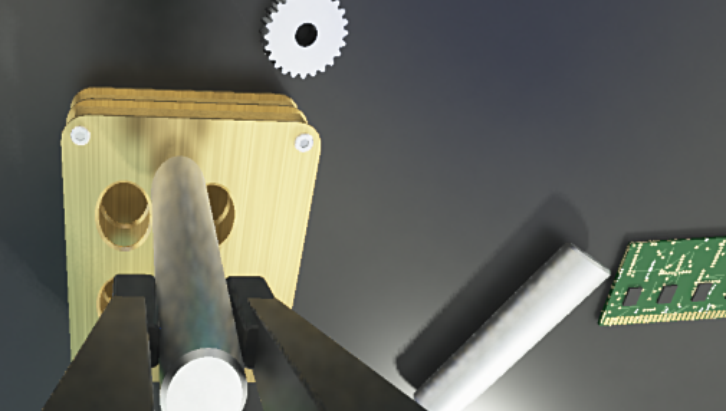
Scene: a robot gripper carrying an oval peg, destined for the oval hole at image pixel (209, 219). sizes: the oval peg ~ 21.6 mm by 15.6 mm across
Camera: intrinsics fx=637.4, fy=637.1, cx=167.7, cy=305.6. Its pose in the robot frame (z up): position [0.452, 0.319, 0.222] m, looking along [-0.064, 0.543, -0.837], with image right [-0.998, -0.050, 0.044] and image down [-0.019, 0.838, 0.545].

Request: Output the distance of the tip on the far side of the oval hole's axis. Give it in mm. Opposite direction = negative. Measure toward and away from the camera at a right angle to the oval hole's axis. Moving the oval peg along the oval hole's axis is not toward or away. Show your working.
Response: Tip at (178, 190), oval hole at (209, 219)
Gap along the axis ≈ 8.1 mm
Pushed straight in, it lands at (176, 179)
Its miss has a component of 45.2 px nearer to the camera
Scale that way ≈ 3.06 px/mm
Offset = 45.2 / 3.06 = 14.8 mm
Final answer: -14.8
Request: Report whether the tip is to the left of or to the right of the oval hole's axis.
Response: left
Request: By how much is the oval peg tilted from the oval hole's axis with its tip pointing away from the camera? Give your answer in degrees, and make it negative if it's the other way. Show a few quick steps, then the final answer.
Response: If it were straight, the oval peg would be seen about 23° from end-on
It's seen about 25° from end-on
Its tail end leans 25 - 23 = 2° further from the camera, so its tip points nearer to the camera
Final answer: -2
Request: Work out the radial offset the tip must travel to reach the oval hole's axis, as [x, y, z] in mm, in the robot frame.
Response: [-11.0, 12.5, 0.0]
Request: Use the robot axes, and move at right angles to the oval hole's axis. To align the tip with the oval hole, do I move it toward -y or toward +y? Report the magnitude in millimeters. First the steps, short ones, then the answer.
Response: Move to the right ≈ 7.6 mm, along [-0.97, -0.24, 0.00]
Move further from the camera ≈ 14.8 mm, along [-0.24, 0.97, 0.00]
y: 7.6 × -0.24 + 14.8 × 0.97 = 12.5 mm
Final answer: 12.5 mm +y
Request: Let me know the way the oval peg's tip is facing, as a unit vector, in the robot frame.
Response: [0.00, -0.04, -1.00]
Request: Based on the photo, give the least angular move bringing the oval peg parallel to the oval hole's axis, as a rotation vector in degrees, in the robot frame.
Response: [2, 0, 0]
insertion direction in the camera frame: [-0.04, -0.54, 0.84]
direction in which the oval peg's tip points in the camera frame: [-0.04, -0.58, 0.82]
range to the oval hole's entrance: 19.9 cm
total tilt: 2 degrees
